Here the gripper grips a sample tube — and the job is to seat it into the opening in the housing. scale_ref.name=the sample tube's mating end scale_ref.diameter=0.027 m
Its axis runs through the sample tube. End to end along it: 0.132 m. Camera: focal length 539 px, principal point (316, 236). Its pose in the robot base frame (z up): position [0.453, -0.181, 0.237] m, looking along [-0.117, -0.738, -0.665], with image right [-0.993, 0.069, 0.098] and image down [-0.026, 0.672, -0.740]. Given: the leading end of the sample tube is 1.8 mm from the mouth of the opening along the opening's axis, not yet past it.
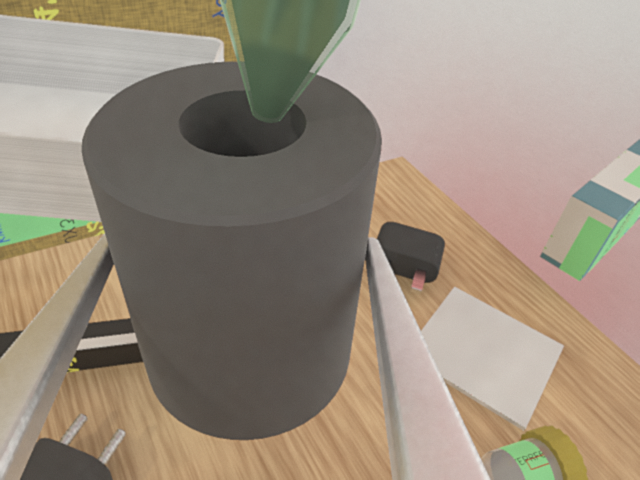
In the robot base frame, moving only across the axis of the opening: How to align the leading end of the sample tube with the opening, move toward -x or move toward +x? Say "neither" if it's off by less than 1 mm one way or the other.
+x
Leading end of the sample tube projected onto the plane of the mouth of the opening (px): (267, 121)

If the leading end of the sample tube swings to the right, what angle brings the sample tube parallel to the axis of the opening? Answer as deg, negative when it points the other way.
11

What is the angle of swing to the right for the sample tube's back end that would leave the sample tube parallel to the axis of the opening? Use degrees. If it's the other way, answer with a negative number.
-11
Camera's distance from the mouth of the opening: 12.6 cm

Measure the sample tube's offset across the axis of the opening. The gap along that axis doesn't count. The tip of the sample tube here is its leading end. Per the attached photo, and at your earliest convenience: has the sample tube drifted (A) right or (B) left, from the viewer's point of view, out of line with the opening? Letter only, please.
A

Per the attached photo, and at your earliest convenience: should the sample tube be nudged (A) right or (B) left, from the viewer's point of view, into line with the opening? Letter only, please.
B
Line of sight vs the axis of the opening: 59 deg

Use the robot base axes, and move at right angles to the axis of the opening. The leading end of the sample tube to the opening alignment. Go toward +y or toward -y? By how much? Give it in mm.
0.4 mm -y

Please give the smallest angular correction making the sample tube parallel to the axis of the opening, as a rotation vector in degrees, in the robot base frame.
[-1, 11, 0]
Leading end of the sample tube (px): (266, 114)

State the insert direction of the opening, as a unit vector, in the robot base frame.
[-0.05, -0.01, -1.00]
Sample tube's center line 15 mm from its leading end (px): (279, 50)
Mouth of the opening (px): (243, 120)
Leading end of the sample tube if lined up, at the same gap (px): (242, 113)
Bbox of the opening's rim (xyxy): [178, 90, 306, 156]

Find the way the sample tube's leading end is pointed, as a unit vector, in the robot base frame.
[0.13, 0.00, -0.99]
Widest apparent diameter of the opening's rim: 128 px
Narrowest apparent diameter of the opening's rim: 66 px
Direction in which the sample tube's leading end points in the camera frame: [-0.23, 0.73, 0.64]
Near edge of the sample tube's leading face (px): (267, 122)
